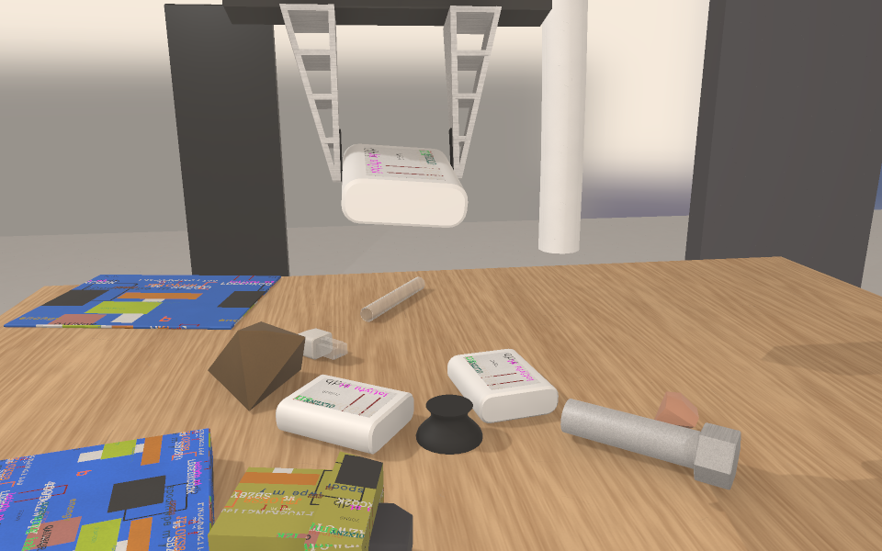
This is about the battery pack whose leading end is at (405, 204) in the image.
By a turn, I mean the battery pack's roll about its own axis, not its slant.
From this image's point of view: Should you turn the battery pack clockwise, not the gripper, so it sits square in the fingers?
No

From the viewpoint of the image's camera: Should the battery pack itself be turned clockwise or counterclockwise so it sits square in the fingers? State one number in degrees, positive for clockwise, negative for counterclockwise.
-5

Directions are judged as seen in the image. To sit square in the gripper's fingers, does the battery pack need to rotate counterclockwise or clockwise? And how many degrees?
Counterclockwise, 5°
